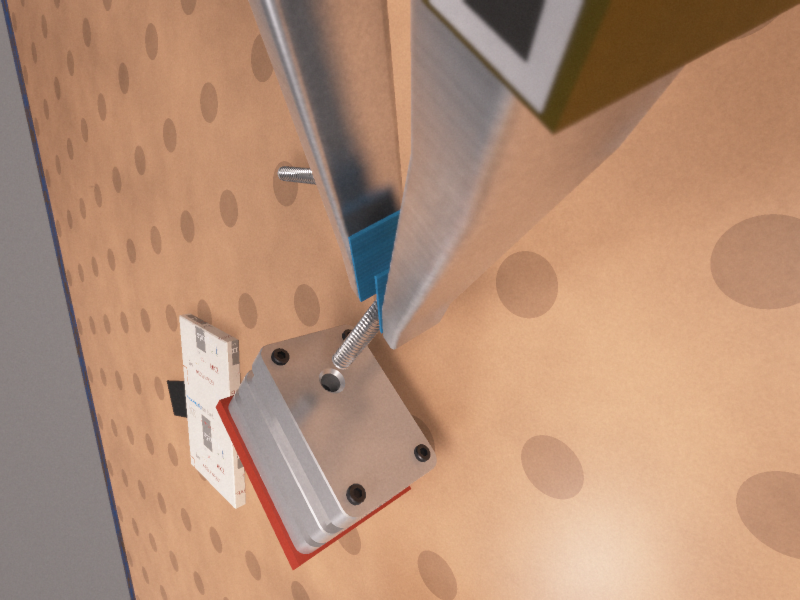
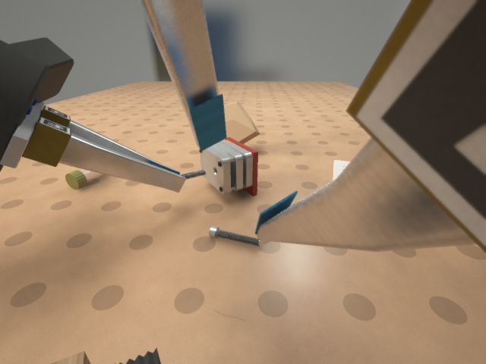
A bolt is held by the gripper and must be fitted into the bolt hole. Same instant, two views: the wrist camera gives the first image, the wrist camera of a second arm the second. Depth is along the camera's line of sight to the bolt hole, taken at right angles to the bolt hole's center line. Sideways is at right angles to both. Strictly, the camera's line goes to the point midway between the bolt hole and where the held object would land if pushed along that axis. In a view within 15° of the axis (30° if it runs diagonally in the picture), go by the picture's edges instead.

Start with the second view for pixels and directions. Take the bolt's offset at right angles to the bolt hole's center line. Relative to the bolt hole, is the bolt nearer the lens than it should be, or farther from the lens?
Nearer
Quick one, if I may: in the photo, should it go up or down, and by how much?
Down, 1.9 mm
